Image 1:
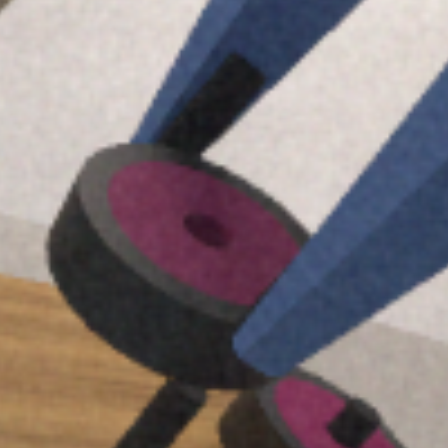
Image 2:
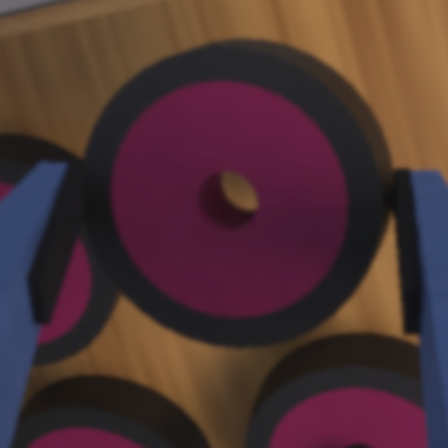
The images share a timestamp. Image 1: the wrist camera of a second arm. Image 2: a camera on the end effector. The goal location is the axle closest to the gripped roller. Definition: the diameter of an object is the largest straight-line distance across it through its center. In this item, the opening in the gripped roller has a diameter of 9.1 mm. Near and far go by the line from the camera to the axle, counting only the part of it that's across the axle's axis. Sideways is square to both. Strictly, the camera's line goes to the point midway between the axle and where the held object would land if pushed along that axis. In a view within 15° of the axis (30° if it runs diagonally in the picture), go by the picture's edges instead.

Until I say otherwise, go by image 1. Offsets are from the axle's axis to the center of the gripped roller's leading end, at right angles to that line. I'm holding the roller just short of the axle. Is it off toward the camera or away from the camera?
It's off toward the camera.
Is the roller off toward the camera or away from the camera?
toward the camera
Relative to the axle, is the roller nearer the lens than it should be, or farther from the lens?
Nearer
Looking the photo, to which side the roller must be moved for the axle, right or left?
Right
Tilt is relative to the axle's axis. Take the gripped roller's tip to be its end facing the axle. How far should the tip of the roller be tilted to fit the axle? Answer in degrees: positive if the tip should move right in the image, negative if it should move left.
-4.9°
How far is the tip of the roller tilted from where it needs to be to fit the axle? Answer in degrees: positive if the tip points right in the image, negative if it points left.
+4.9°
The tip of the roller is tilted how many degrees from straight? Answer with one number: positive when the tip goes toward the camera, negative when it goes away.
-10.6°
